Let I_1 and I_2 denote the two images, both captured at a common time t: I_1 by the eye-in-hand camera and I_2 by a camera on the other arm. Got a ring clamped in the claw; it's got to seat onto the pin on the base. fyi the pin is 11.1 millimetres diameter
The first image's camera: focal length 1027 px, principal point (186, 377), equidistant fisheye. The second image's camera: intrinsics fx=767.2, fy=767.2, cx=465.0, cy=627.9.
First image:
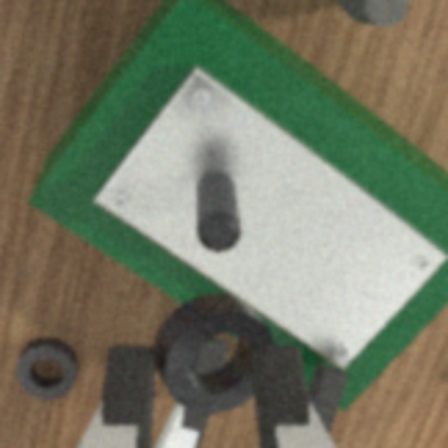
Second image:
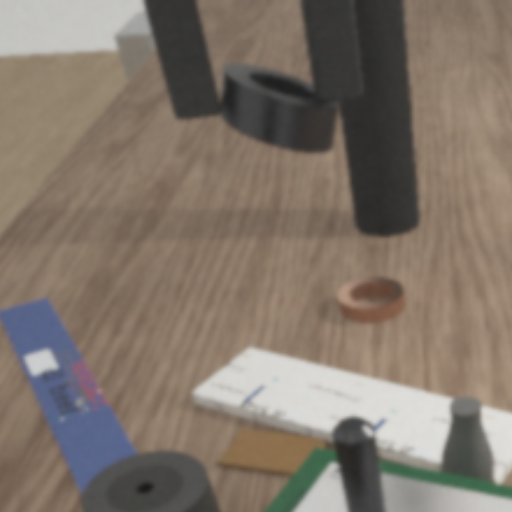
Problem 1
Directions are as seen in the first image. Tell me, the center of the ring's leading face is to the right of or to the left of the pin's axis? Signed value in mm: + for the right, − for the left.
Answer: -4.0

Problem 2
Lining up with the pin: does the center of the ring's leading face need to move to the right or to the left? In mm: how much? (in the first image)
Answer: Right, 4.0 mm

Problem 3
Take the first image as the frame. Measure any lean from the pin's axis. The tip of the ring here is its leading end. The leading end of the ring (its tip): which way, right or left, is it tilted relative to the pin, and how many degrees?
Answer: Left, 19°

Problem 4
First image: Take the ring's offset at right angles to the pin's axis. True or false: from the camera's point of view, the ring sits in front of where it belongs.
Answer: True

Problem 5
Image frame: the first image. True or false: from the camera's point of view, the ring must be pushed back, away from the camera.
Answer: True

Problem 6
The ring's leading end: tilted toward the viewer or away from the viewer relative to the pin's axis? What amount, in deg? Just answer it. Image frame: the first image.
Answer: Toward, 2°

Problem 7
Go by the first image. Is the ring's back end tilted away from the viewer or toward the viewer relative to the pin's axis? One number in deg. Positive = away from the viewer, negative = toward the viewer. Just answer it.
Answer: 2
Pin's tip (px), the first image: (219, 235)
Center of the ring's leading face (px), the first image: (206, 344)
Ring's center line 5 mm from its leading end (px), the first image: (216, 357)
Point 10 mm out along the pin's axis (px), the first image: (220, 251)
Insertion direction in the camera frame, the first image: [0.00, -0.51, 0.86]
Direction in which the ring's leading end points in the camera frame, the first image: [-0.33, -0.49, 0.80]
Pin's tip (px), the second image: (352, 423)
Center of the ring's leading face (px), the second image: (277, 131)
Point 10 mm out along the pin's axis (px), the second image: (346, 389)
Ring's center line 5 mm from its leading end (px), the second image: (280, 102)
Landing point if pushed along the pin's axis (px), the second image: (332, 416)
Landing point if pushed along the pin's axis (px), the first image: (201, 216)

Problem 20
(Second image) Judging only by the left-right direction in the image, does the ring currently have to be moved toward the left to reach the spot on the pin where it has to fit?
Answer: No

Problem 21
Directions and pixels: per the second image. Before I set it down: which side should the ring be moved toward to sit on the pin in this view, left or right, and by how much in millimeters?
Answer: Right, 4.7 millimeters

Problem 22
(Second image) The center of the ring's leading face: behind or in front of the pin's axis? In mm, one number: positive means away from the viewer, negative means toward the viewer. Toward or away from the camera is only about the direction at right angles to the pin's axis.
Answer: 4.6

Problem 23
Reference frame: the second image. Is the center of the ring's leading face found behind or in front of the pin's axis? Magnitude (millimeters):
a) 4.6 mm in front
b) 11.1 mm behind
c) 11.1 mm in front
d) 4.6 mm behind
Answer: d
